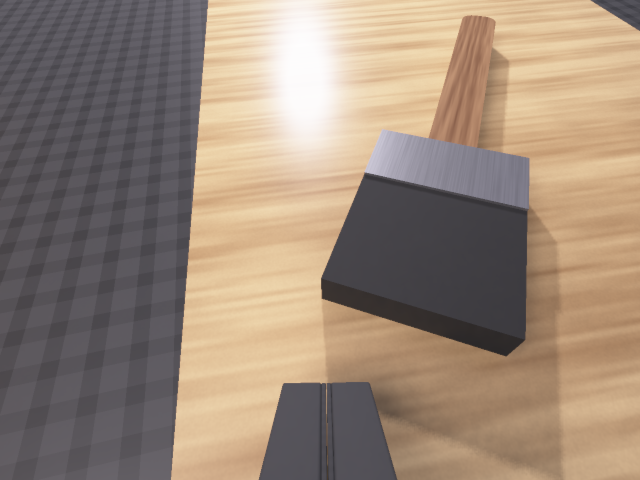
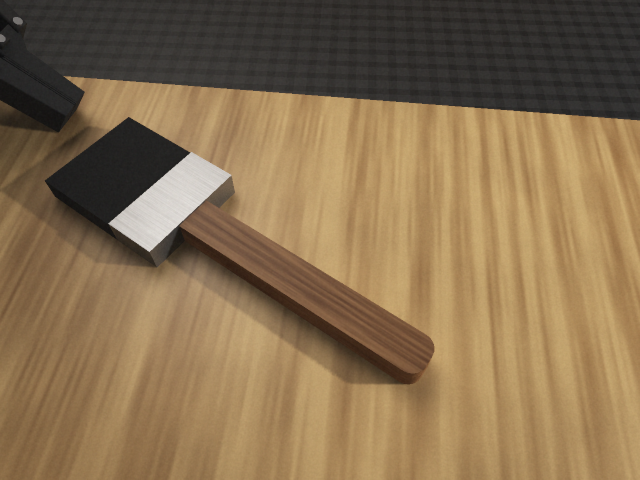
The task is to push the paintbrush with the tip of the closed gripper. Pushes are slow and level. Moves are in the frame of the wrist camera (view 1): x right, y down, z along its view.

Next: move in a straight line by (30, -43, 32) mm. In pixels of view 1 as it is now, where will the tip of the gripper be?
(418, 235)

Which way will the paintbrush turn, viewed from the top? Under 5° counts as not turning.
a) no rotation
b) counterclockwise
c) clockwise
a
